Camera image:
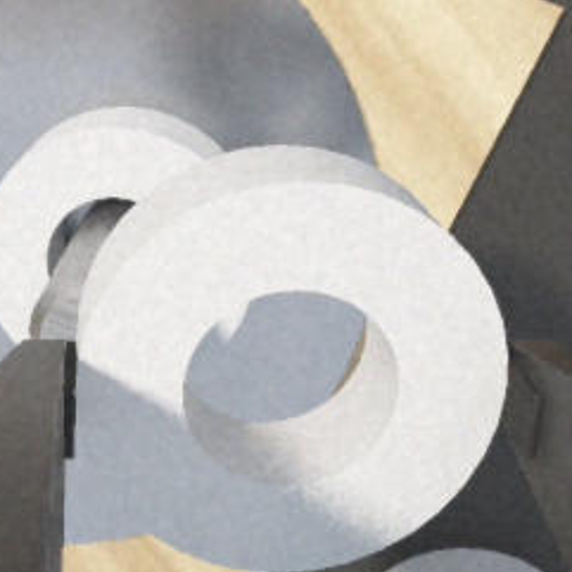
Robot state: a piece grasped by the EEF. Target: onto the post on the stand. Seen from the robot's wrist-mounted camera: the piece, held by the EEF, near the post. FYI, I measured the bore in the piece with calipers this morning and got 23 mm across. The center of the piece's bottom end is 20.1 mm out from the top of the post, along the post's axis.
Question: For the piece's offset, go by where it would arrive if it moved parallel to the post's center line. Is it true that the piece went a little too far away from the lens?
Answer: No
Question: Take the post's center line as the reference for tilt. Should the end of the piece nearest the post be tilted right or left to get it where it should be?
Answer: right
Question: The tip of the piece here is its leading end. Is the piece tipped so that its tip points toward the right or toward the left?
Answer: Its tip points toward the left.
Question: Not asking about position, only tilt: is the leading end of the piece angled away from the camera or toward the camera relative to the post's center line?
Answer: away
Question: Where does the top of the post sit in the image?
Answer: [83, 339]
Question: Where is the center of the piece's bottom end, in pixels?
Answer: [269, 335]
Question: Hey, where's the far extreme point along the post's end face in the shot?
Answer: [74, 377]
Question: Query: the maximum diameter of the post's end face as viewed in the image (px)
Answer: 89 px
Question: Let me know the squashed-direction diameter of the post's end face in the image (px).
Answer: 80 px
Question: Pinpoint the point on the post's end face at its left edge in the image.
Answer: [40, 328]
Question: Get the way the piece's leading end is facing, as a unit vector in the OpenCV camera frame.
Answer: [0.00, -0.40, 0.92]
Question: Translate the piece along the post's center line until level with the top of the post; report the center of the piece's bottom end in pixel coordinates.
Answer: [272, 277]
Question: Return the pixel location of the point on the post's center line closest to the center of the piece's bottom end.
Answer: [57, 400]
